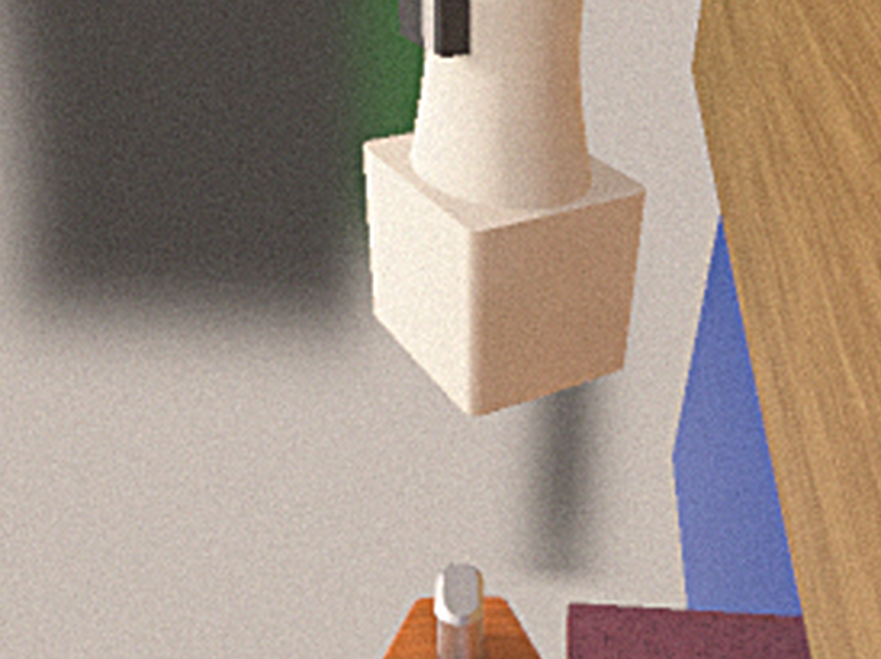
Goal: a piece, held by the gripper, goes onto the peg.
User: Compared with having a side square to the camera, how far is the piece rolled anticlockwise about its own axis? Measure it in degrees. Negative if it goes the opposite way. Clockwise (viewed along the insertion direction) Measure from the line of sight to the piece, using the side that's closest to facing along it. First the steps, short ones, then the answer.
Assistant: Across its leading end, its midline runs from (416, 363) to (567, 319)
Square to the camera, that would run from (408, 338) to (581, 342)
So it's rolled about 31° anticlockwise
So: 31

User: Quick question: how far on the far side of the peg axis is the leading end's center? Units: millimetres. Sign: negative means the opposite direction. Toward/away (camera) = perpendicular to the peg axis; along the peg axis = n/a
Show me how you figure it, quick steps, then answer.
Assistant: Leading end at (494, 340), peg at (460, 588)
Gap along the axis ≈ 27.1 mm
Pushed straight on, it lands at (491, 564)
Its miss has a component of 24.3 px further from the camera
Scale that way ≈ 7.38 px/mm
Offset = 24.3 / 7.38 = 3.3 mm
So: 3.3

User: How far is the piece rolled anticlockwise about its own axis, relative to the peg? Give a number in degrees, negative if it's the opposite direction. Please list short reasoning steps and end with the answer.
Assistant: Across its leading end, its midline runs from (416, 363) to (567, 319)
Matched to the peg, that would run from (407, 341) to (581, 340)
So it's rolled about 28° anticlockwise
So: 28

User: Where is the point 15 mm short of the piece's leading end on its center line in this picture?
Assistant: (499, 169)

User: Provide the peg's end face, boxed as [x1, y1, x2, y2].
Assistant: [442, 564, 477, 615]

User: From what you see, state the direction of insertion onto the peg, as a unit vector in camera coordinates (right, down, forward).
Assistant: [-0.01, 0.79, 0.62]

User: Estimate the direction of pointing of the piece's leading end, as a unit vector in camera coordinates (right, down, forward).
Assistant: [-0.01, 0.79, 0.61]

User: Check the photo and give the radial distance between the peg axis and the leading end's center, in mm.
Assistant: 4.6 mm

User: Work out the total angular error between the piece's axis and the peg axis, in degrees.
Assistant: 1 degree
